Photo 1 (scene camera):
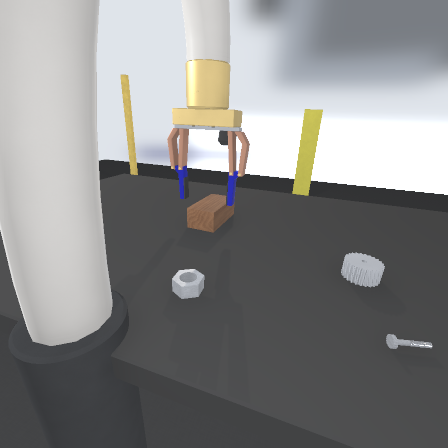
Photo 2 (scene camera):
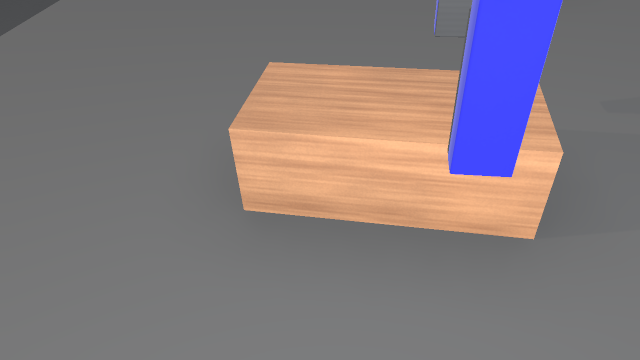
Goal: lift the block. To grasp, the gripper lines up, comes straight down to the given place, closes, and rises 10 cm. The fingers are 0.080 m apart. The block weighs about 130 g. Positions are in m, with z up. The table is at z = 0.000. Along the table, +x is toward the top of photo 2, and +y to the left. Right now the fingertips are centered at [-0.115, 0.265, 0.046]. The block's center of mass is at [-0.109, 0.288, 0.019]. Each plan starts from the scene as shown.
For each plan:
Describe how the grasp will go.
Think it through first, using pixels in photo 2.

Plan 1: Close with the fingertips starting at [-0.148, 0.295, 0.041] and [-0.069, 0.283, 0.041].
Open fingertips: [383, 157] and [392, 46]
Their height above the table: 0.041 m
Way in: clear.
Between the pads: nothing. They close 0.003 m short of it.
Answer: The fingers miss it, and close on air.

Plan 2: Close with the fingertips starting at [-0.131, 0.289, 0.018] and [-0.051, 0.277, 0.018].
Open fingertips: [391, 180] and [397, 76]
Their height above the table: 0.018 m
Way in: a finger hits the block at [417, 137].
Answer: A finger hits the block on the way in.
